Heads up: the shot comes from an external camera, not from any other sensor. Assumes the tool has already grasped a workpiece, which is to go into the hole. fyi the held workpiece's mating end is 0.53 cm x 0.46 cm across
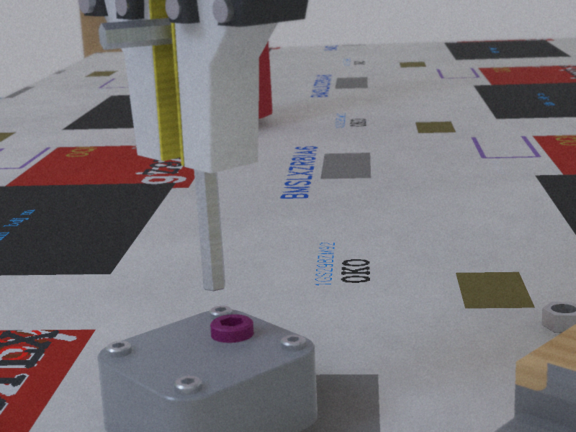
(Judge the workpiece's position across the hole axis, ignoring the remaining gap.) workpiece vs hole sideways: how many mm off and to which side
3.3 mm, left

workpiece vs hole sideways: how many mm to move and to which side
3.3 mm, right

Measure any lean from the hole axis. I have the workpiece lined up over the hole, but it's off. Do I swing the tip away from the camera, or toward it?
Away from the camera.

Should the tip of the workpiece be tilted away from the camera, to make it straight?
Yes

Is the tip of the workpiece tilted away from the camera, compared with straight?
No
